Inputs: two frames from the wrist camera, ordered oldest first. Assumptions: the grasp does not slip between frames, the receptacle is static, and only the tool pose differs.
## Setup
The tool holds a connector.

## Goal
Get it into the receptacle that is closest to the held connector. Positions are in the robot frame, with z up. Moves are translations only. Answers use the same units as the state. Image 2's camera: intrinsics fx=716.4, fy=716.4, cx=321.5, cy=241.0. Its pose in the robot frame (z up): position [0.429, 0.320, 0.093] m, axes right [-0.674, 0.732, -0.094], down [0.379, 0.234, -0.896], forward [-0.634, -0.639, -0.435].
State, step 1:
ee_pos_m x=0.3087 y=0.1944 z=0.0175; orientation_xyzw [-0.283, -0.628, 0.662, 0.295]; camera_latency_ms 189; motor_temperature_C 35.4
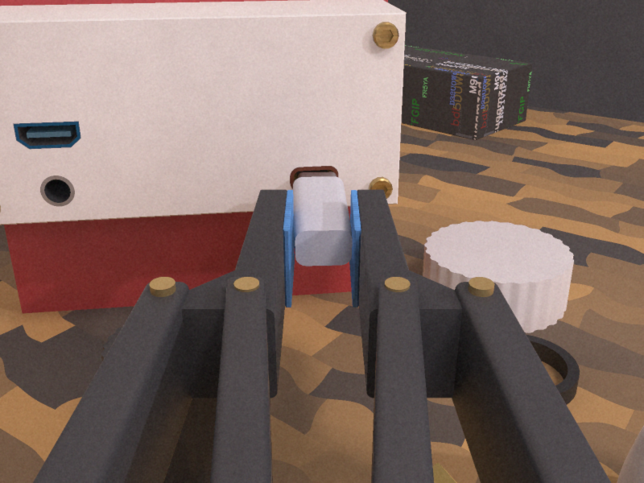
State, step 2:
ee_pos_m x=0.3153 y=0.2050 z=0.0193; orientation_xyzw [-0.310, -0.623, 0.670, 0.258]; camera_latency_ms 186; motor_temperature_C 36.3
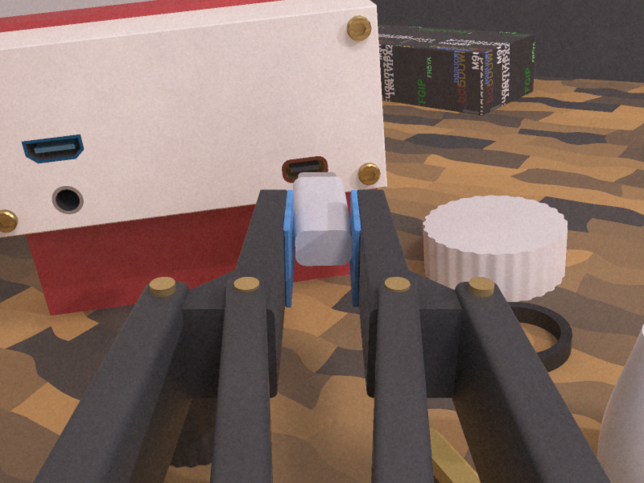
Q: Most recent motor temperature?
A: 36.3 C
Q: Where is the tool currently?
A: x=0.3153 y=0.2050 z=0.0193
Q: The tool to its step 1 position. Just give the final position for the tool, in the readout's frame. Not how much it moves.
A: x=0.3087 y=0.1944 z=0.0175
